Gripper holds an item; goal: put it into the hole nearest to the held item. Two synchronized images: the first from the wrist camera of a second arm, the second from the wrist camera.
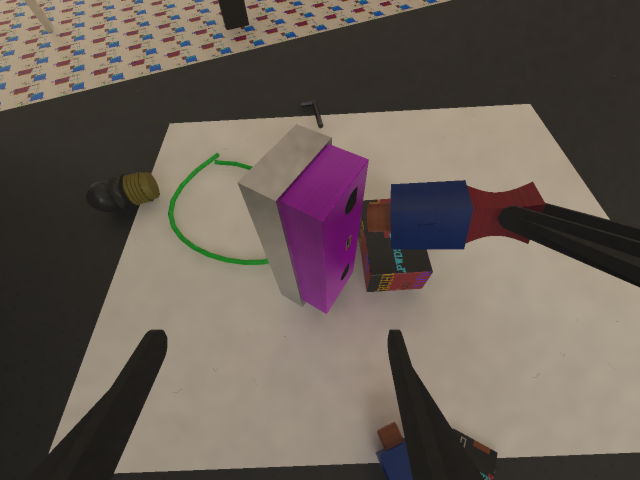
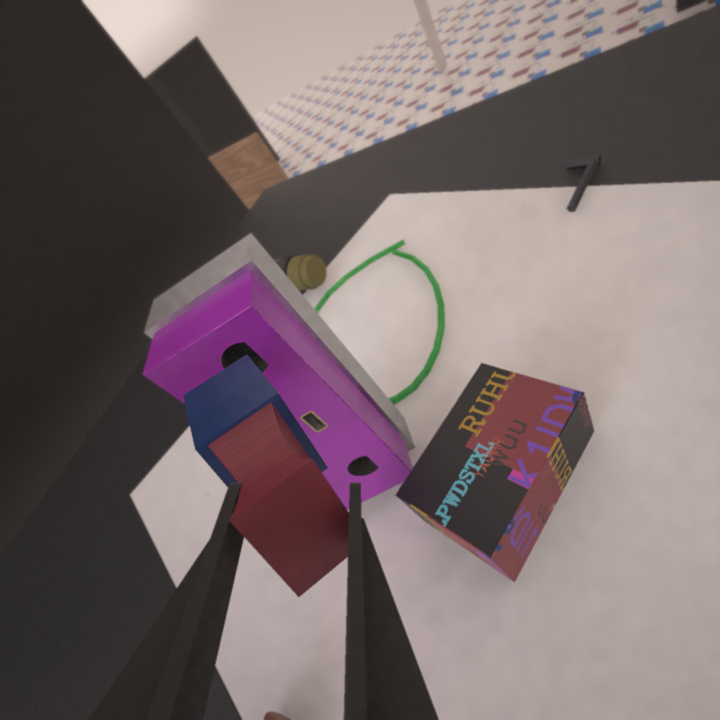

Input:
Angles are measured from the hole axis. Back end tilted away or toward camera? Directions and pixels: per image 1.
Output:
away

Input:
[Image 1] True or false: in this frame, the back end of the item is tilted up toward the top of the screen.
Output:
True

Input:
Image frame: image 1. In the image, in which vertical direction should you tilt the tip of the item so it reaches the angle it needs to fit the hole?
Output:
Up

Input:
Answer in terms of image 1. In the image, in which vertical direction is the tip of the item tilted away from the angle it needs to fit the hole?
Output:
Down

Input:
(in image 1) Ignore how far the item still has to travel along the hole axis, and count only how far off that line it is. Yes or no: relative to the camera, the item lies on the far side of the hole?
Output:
No

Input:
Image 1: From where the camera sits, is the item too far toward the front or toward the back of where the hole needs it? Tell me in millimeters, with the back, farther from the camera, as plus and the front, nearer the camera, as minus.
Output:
-3.3 mm

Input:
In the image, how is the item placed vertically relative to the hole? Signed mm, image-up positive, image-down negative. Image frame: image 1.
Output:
-5.1 mm

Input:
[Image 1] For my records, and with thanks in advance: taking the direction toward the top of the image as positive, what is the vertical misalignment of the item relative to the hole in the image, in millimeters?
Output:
-5.1 mm

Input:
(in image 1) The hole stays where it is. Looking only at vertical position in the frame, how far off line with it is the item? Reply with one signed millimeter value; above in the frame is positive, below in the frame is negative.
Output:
-5.1 mm
